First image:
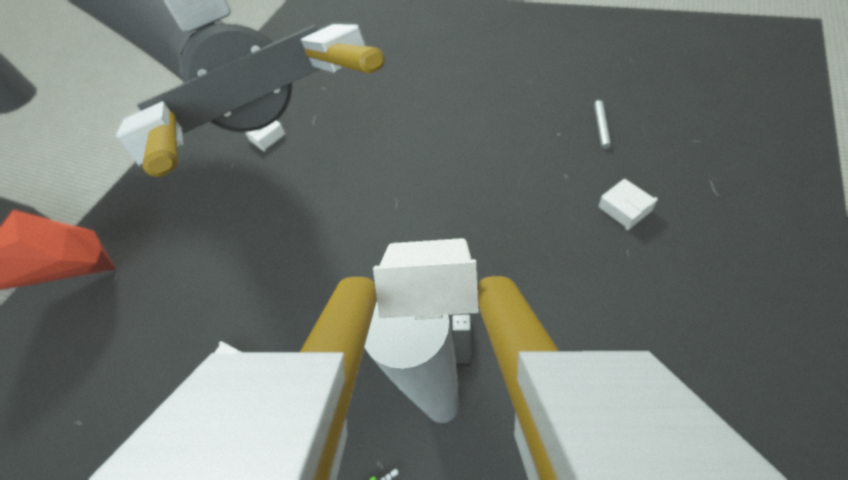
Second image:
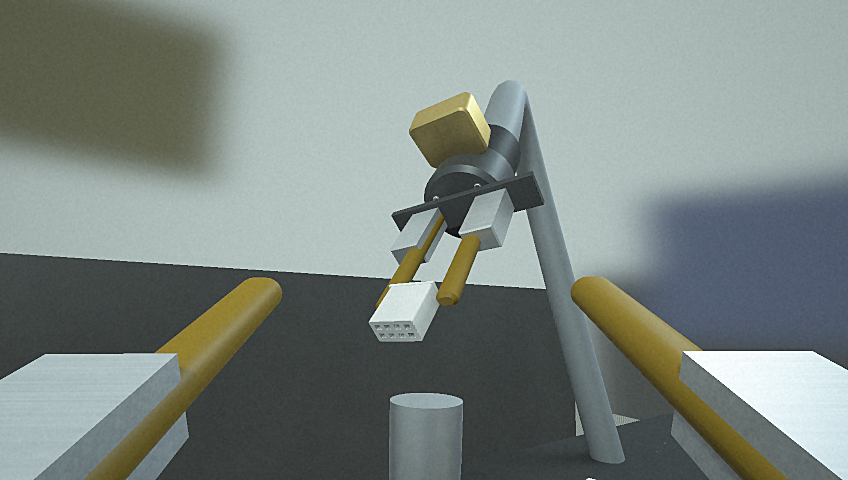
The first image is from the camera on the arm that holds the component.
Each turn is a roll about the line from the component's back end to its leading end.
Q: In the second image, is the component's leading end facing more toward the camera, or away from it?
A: toward

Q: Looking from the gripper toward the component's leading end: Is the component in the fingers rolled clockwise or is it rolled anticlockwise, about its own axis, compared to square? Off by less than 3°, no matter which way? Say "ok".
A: anticlockwise

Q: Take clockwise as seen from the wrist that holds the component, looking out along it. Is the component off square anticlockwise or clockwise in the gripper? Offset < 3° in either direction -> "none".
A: anticlockwise

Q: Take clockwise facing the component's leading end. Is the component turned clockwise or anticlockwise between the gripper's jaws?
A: clockwise

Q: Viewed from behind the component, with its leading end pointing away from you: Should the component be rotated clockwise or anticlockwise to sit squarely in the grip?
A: clockwise
